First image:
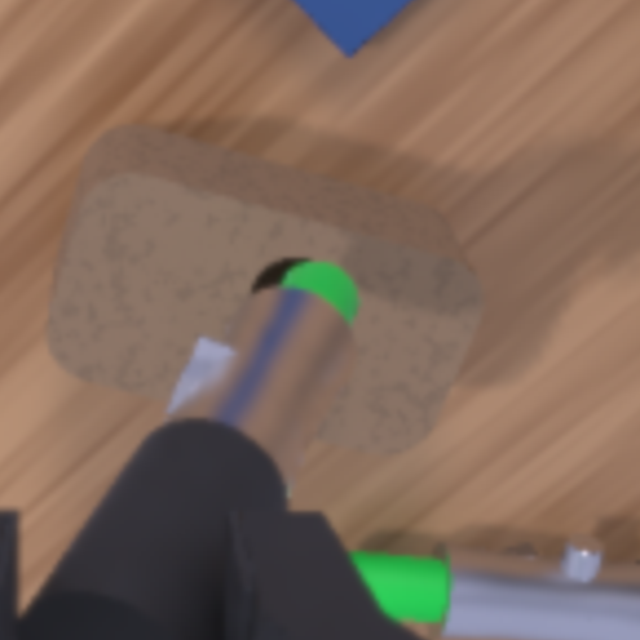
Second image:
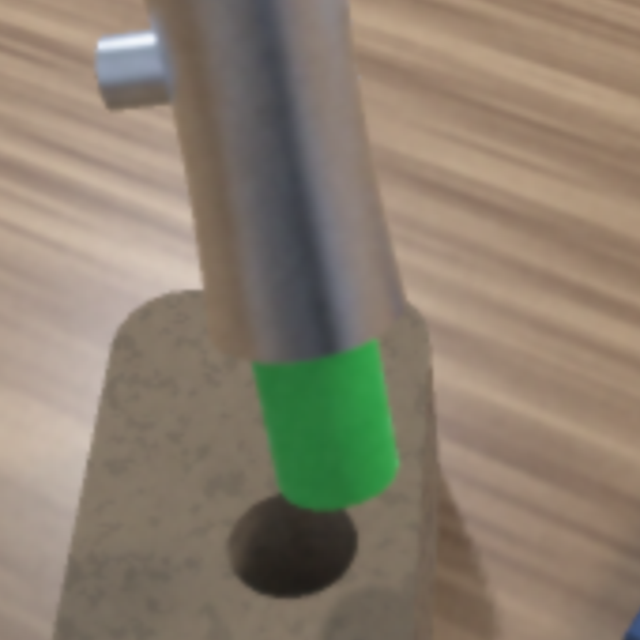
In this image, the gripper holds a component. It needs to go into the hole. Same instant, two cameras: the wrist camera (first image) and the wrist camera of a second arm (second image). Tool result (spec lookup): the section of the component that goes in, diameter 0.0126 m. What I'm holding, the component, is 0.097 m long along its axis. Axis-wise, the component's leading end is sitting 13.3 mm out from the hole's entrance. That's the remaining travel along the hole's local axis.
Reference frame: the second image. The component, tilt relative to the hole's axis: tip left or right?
Right
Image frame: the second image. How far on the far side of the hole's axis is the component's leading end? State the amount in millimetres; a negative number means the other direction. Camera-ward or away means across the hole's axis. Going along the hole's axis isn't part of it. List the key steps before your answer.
The second image: tip at (338, 476), hole at (292, 544)
The first image: tip at (320, 297), hole at (292, 296)
Let g be the gap along the axis, d the offset away from the second image's camera, and s the offset to the right in the second image
s ≈ 6.0 mm
In the second image it looks 5.9 mm out along the axis: 0.59 g + 0.8 d - 0.02 s = 5.9
In the first image it looks 4.2 mm across the axis (right is positive): -0.95 d + 0.32 s = 4.2
Solving: g = 13.5 mm, d = -2.4 mm
=> -2.4
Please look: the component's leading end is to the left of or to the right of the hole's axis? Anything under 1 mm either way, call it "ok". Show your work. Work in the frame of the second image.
Tip at (338, 476), hole at (292, 544)
Gap along the axis ≈ 13.3 mm
Pushed straight in, it lands at (349, 552)
Its miss has a component of 55.5 px right
Scale that way ≈ 9.19 px/mm
Offset = 55.5 / 9.19 = 6.0 mm
=> Right
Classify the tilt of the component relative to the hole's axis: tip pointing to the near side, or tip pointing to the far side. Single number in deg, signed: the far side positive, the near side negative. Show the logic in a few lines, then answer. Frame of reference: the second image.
Tip at (338, 476)
30 mm back along its center line: (287, 212)
If it were straight, that would be at (307, 272)
The difference has a component of 76.2 px to the far side
At about 7.54 px/mm, that's 76.2 / 7.54 = 10.1 mm
Its rear end leans asin(10.1 / 30) = 20° that way, so its tip points to the near side
=> -20
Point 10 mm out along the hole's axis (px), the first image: (298, 322)
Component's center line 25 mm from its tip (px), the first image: (280, 365)
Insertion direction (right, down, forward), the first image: [0.00, -0.44, 0.90]
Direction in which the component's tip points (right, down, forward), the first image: [0.34, -0.42, 0.84]
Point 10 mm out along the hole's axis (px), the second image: (281, 488)
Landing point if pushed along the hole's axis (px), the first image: (310, 264)
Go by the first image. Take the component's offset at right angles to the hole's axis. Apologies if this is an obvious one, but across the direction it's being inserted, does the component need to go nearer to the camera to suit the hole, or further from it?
further
